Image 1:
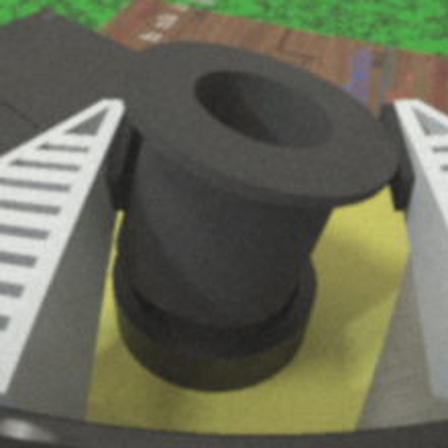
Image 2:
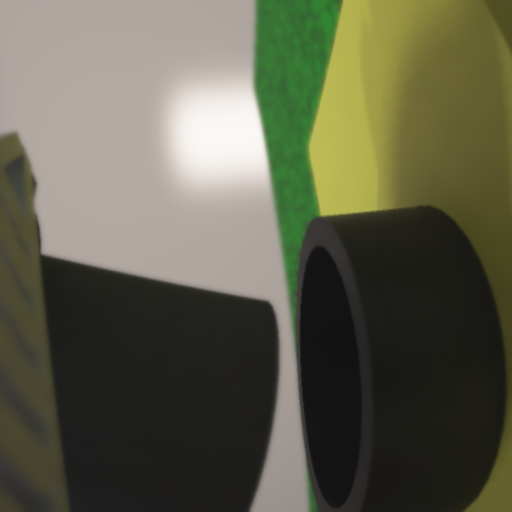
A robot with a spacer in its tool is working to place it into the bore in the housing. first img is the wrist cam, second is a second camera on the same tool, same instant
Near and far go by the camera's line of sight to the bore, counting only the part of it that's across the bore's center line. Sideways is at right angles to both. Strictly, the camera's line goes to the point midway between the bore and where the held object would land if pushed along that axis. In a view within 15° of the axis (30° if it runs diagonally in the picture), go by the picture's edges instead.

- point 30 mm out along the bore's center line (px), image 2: [71, 391]
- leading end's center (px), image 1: [205, 257]

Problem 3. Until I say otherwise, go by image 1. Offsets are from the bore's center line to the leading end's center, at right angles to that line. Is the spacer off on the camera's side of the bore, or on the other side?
the camera's side
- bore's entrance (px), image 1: [214, 273]
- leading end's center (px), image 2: [237, 429]
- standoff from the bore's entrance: 11 mm
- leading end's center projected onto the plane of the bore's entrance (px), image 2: [328, 420]
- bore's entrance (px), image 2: [324, 377]
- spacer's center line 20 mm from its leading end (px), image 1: [241, 167]
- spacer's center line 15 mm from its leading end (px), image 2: [108, 405]

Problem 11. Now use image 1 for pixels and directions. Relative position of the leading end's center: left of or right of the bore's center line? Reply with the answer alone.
left

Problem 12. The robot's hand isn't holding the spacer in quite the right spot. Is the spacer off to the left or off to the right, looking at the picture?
It's off to the left.
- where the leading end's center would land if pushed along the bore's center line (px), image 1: [203, 293]

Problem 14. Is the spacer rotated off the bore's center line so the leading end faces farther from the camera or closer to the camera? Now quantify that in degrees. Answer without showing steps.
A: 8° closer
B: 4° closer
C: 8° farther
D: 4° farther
A

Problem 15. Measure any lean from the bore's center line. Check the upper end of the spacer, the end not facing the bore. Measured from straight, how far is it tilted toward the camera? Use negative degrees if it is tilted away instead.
-8°

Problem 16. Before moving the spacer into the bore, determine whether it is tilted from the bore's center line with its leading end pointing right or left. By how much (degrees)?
13° left

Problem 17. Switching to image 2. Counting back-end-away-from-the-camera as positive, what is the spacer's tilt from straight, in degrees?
-8 degrees

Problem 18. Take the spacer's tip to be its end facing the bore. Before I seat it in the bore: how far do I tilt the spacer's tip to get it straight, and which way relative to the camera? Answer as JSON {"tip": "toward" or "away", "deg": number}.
{"tip": "toward", "deg": 8}
